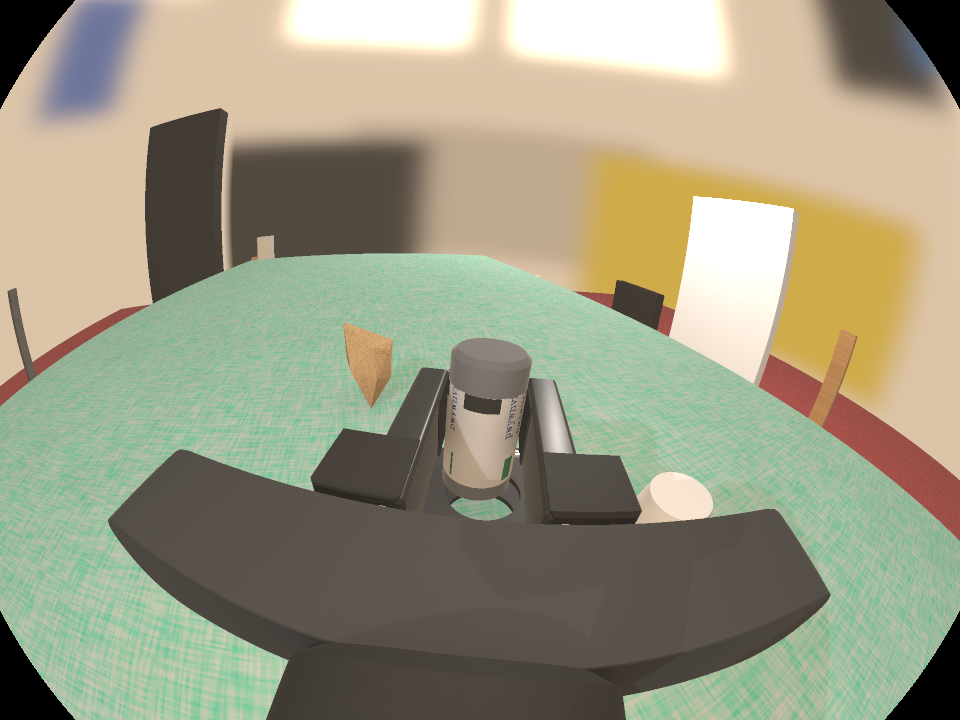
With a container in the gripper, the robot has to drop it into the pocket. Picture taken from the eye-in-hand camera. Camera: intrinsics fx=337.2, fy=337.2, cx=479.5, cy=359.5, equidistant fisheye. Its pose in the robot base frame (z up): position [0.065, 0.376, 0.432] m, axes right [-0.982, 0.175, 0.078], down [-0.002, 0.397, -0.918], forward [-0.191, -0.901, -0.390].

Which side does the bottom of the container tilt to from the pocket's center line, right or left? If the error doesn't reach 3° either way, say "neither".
neither
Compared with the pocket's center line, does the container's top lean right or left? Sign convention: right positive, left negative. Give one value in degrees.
2
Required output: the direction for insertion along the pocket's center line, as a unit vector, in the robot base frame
[0.00, 0.00, -1.00]
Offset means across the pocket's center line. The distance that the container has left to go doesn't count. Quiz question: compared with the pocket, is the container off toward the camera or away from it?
Away from it
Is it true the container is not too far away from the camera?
No
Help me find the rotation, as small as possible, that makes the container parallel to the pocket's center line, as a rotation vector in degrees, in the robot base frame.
[-1, 2, 0]
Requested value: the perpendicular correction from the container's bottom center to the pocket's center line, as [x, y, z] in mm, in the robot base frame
[-3.0, 3.6, 0.0]
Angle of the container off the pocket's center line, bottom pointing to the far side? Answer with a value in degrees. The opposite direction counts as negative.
-2
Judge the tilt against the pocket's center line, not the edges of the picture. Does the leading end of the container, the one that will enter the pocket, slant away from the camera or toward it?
toward
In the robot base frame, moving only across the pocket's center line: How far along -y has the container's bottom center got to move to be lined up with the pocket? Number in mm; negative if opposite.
-3.6
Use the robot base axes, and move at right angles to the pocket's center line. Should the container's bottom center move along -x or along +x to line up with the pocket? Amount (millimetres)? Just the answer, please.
3.0 mm -x
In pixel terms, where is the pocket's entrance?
(483, 492)
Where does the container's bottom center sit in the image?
(475, 480)
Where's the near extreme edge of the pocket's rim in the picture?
(480, 520)
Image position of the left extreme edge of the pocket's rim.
(446, 487)
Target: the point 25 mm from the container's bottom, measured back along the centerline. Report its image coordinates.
(482, 430)
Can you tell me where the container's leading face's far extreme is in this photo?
(477, 463)
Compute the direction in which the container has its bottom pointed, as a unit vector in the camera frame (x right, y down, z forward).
[-0.11, 0.93, 0.36]
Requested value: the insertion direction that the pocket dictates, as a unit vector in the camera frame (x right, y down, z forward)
[-0.08, 0.92, 0.39]
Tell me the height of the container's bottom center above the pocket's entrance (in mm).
3.3
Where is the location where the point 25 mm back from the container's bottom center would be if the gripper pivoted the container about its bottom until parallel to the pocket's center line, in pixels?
(480, 431)
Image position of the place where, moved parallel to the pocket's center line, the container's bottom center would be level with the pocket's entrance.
(474, 486)
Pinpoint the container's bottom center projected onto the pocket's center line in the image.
(484, 486)
